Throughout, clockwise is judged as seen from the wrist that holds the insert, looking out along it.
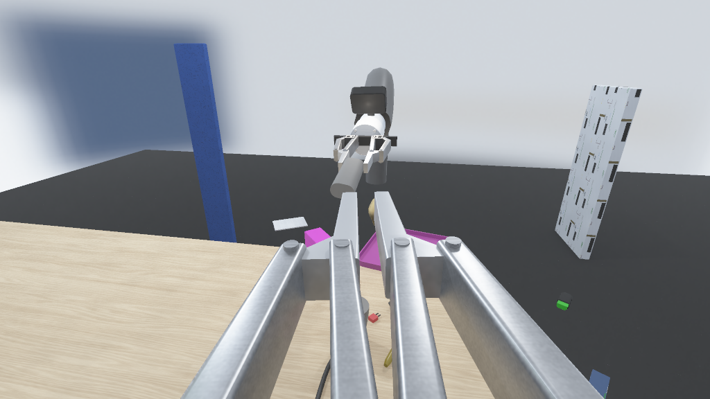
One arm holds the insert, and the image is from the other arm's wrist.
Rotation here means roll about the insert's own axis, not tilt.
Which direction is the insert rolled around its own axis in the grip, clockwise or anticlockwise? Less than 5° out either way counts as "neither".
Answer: anticlockwise

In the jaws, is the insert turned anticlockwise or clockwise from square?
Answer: anticlockwise
